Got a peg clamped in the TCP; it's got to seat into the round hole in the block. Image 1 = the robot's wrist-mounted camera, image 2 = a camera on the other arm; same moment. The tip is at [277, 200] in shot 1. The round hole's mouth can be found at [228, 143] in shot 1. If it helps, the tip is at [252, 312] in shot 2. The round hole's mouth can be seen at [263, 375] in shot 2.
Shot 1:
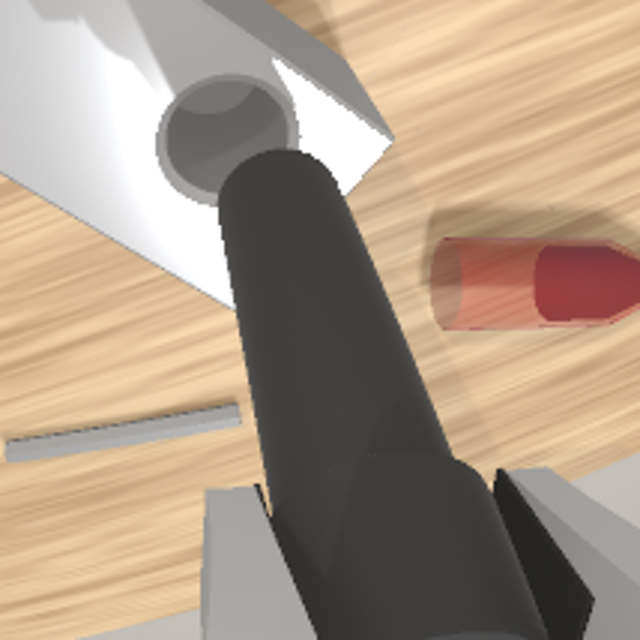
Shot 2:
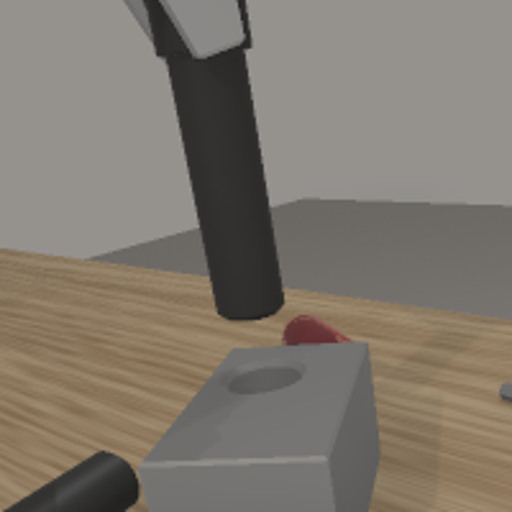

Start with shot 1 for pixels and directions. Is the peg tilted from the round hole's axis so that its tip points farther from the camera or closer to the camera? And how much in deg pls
0.0°
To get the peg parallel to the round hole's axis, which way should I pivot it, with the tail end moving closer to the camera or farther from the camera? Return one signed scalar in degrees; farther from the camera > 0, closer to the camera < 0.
0.0
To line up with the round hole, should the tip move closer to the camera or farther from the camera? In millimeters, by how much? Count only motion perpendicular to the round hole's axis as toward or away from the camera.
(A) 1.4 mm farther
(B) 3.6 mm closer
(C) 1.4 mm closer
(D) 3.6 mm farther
B
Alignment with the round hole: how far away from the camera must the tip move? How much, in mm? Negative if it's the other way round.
-3.6
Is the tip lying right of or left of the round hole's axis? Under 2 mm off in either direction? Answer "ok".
right
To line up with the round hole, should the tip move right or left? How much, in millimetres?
5.4 mm left
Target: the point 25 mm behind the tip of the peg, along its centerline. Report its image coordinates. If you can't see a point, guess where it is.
[303, 283]
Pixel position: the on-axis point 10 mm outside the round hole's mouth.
[235, 168]
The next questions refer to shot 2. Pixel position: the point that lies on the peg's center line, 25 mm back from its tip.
[237, 231]
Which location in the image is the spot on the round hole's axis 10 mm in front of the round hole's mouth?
[258, 345]
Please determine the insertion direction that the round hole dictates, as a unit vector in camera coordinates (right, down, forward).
[0.10, 0.91, 0.40]
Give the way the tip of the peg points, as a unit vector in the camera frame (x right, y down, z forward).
[0.10, 0.91, 0.40]
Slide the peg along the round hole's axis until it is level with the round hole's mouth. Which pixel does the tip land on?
[262, 367]
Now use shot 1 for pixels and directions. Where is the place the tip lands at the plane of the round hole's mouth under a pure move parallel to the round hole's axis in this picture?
[261, 151]
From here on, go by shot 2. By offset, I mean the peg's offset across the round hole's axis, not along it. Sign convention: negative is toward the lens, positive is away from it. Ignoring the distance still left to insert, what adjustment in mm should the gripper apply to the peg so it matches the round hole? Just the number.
-6.5
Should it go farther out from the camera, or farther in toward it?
Farther in toward the camera, 6.5 mm.
